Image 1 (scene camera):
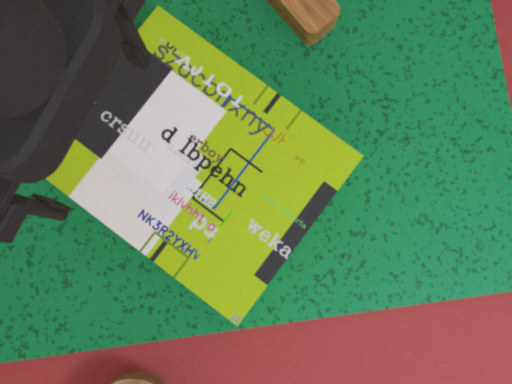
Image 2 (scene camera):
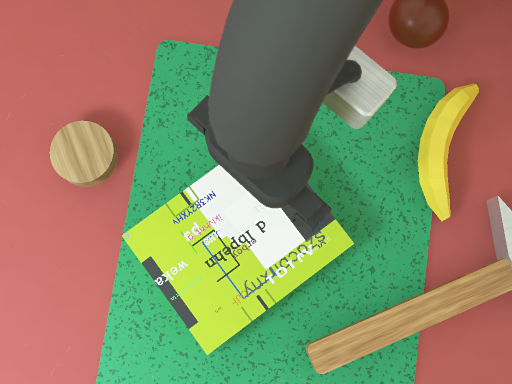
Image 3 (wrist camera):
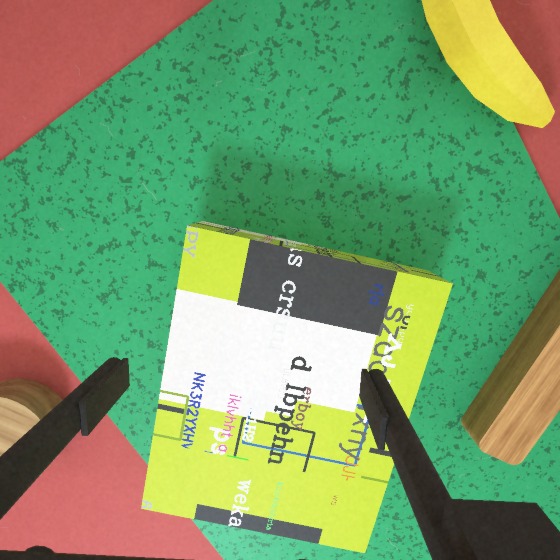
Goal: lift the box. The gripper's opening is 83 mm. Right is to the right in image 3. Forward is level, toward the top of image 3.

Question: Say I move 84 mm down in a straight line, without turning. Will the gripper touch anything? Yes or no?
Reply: Yes
